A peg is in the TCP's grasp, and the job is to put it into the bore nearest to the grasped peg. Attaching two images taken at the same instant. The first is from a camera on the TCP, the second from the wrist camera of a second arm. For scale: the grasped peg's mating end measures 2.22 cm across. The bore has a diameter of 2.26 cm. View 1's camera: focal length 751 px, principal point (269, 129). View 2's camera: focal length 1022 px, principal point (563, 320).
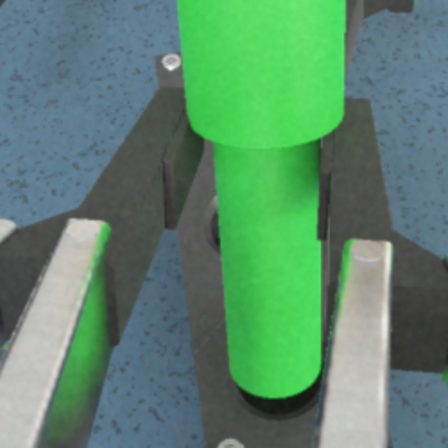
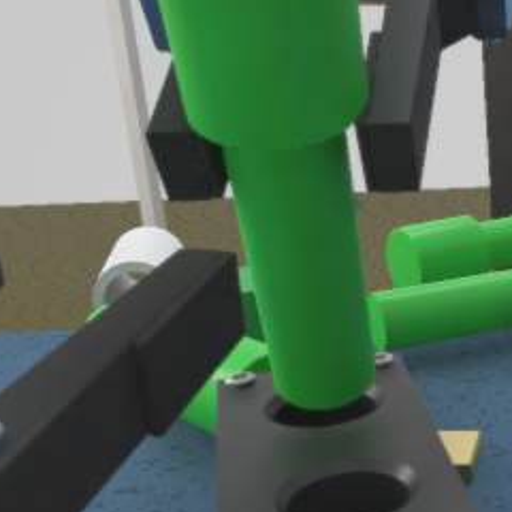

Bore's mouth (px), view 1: (278, 366)
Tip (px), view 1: (274, 362)
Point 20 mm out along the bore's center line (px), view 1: (277, 334)
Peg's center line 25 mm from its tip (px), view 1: (271, 281)
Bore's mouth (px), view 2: (324, 402)
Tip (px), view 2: (325, 372)
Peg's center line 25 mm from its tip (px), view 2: (310, 287)
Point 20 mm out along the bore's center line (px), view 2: (314, 317)
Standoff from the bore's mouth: 6.6 mm
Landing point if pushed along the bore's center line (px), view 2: (328, 399)
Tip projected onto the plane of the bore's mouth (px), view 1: (275, 372)
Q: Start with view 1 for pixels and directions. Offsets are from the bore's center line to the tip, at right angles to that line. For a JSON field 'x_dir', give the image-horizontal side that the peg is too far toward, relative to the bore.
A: left
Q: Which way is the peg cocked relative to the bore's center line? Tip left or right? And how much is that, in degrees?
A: 0°
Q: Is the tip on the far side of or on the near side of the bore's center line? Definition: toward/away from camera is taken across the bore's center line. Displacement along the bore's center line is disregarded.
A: Near side
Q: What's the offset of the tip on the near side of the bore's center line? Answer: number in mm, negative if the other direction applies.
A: 1.3
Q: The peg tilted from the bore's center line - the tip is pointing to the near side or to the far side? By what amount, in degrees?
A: 24° to the near side
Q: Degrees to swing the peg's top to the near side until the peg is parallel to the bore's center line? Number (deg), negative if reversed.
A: 24
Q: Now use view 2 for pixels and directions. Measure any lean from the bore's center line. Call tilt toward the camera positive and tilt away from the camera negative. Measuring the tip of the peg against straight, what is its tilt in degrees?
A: -24°
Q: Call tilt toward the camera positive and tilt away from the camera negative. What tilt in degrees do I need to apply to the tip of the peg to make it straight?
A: +24°
